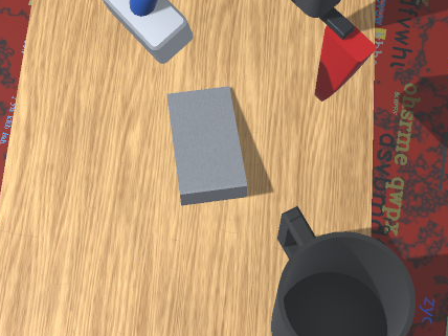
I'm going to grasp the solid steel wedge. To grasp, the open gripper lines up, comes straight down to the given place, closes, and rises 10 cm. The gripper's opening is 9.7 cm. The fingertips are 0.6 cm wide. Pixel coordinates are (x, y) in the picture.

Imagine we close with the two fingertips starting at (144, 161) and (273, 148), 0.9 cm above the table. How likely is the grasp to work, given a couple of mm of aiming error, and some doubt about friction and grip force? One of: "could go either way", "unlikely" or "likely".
likely
